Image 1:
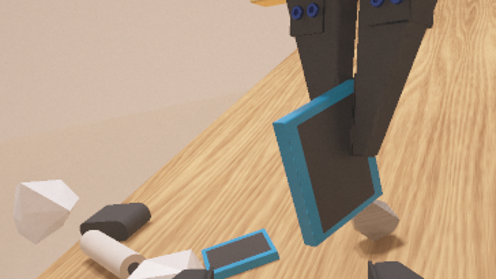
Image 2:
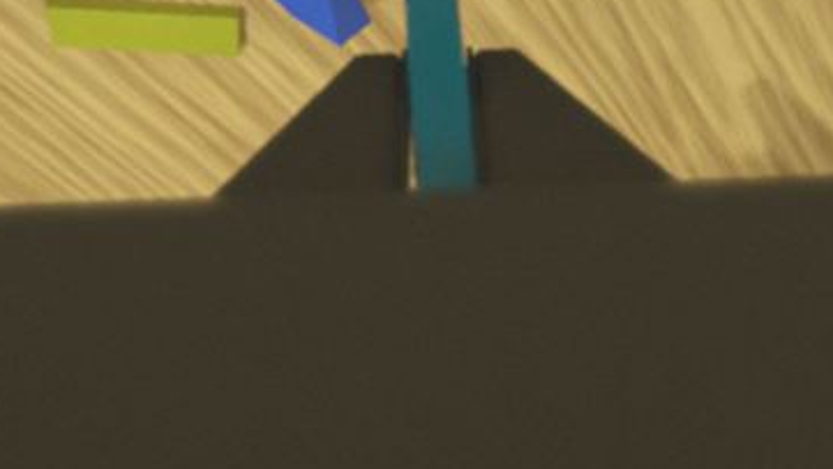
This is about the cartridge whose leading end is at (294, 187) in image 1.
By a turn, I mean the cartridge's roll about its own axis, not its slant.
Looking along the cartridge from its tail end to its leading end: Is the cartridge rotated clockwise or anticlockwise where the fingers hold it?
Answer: Anticlockwise
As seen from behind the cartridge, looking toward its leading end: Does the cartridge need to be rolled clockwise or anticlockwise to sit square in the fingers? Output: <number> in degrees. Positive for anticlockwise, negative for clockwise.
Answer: -2
